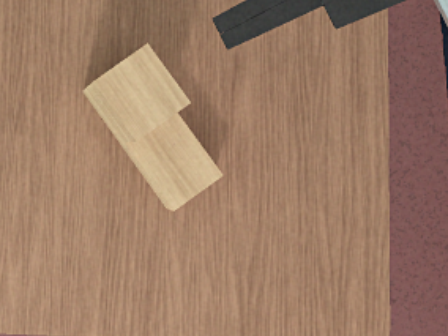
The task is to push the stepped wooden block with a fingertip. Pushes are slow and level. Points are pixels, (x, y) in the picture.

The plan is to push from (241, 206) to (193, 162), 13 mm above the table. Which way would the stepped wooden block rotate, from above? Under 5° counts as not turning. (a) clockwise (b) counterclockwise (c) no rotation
c
